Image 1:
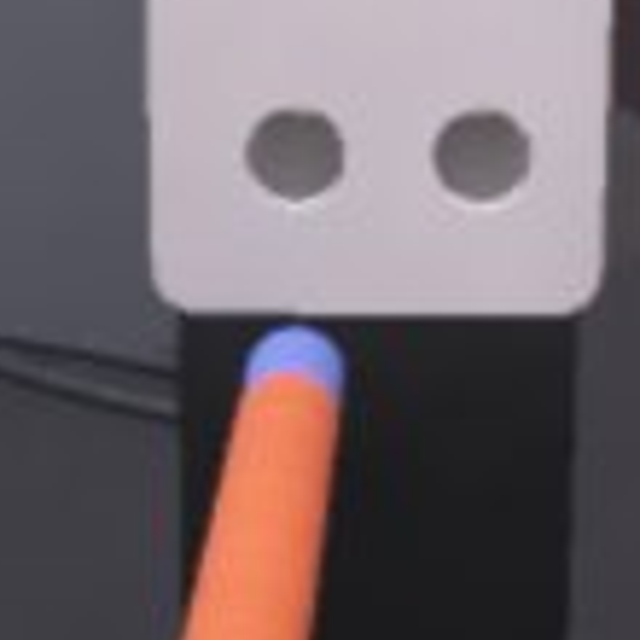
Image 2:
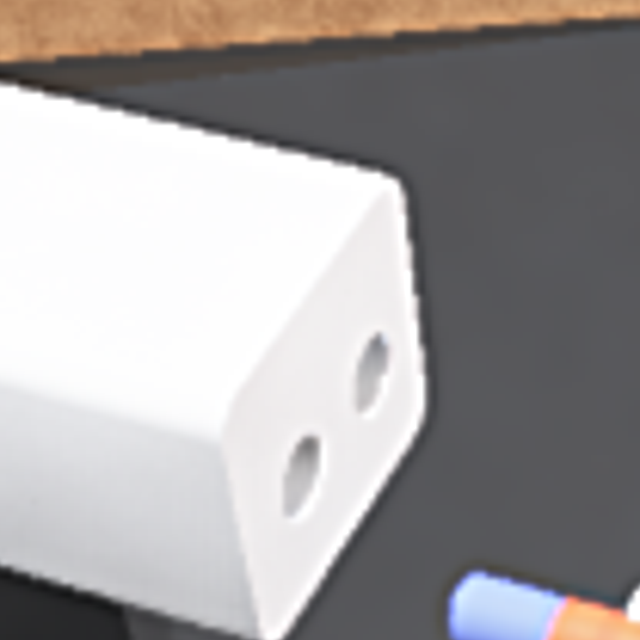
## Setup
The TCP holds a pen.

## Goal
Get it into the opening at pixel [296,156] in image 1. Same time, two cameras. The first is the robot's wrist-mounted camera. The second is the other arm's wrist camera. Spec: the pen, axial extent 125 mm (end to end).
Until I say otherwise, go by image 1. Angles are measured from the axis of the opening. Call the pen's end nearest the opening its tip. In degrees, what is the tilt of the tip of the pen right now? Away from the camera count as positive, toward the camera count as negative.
+1.9°
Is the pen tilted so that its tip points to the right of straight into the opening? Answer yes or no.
yes
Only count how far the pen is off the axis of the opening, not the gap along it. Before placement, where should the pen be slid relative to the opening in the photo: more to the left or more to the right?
It should be slid more to the left.
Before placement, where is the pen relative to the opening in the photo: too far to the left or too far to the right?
It's too far to the right.
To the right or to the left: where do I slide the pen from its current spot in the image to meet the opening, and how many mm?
To the left, 2.2 mm
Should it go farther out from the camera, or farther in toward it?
Farther in toward the camera, 14.8 mm.
